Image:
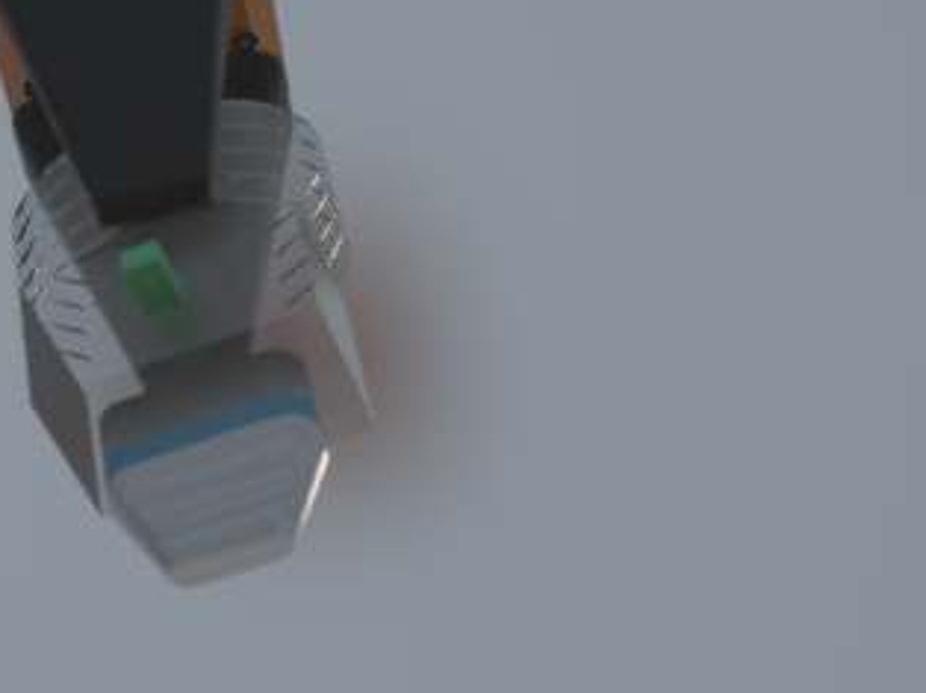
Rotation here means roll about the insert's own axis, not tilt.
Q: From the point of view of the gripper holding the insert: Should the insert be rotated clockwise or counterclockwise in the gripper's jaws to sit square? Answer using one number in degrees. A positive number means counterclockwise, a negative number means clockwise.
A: +11
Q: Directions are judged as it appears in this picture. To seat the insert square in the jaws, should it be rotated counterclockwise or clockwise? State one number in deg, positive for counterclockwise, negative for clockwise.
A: -11
